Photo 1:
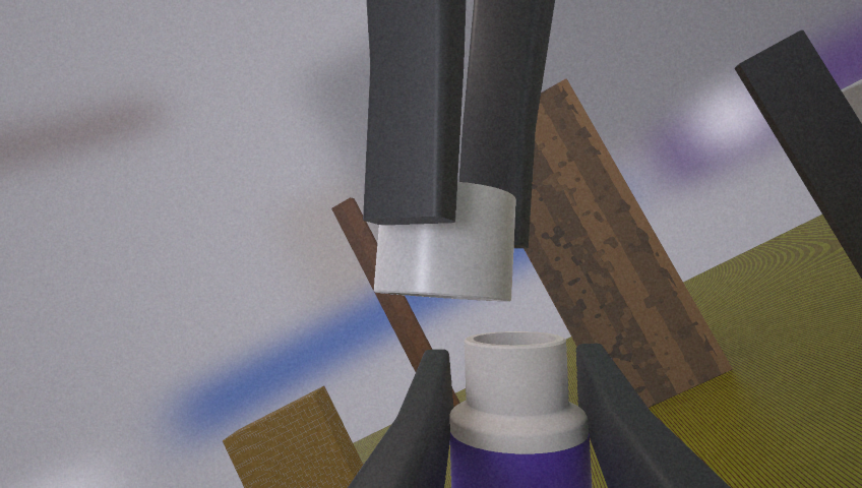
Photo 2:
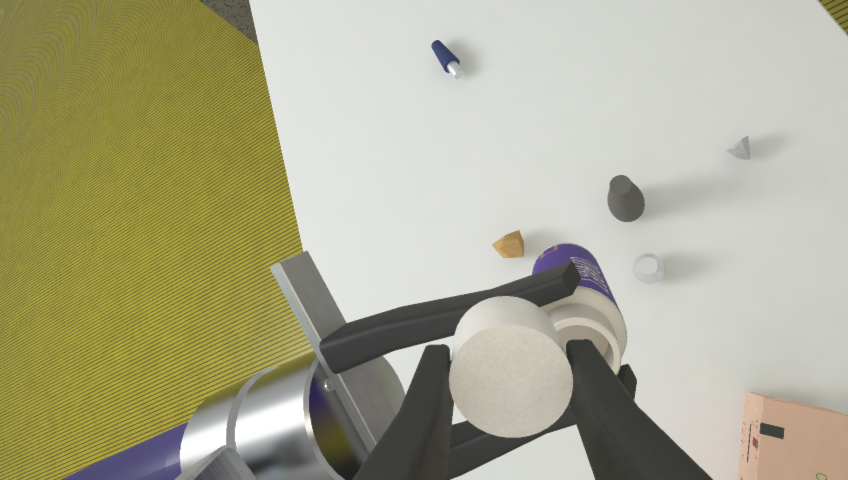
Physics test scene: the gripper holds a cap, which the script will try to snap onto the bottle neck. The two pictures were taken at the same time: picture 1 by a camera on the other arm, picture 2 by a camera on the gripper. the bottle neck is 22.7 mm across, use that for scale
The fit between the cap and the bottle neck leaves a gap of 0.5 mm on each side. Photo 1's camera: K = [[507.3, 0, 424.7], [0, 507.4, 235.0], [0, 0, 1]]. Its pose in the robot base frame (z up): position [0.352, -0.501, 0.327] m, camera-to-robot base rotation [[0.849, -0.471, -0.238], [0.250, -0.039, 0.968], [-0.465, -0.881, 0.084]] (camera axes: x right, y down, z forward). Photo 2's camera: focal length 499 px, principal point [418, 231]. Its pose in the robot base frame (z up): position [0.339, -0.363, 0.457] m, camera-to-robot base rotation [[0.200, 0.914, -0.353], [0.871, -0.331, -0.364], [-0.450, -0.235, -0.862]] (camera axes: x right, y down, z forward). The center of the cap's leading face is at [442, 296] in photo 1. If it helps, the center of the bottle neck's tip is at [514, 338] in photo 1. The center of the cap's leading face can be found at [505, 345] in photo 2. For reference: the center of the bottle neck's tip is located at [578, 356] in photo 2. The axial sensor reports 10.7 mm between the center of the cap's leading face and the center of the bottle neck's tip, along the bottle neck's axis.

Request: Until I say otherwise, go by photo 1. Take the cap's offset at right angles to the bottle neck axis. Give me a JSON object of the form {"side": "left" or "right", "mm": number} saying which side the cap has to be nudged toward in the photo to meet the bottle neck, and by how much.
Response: {"side": "right", "mm": 15.0}
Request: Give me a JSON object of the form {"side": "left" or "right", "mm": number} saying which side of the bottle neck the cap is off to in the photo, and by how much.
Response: {"side": "left", "mm": 15.0}
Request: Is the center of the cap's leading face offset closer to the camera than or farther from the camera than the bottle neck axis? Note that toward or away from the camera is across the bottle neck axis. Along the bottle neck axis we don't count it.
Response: Closer
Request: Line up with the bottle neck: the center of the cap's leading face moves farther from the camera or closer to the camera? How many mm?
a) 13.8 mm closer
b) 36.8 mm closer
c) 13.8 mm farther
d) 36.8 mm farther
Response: c
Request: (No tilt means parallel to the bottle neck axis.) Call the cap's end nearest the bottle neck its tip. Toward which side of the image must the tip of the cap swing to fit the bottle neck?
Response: Right
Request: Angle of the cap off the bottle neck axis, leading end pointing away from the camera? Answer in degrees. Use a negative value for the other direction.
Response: -5
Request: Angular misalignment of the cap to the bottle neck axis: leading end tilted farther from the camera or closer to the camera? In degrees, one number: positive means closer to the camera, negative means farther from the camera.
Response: 5
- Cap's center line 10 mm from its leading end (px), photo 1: [445, 248]
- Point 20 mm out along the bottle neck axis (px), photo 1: [510, 249]
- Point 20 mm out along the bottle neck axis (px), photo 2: [583, 389]
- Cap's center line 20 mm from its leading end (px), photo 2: [509, 380]
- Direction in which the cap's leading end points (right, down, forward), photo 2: [0.12, -0.19, 0.98]
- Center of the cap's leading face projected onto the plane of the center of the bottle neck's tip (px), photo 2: [508, 331]
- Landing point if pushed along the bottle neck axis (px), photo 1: [443, 349]
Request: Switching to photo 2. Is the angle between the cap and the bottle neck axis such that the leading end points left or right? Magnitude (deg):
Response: Left, 7 degrees
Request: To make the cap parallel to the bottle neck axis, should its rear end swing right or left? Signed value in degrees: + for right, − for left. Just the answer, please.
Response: -7
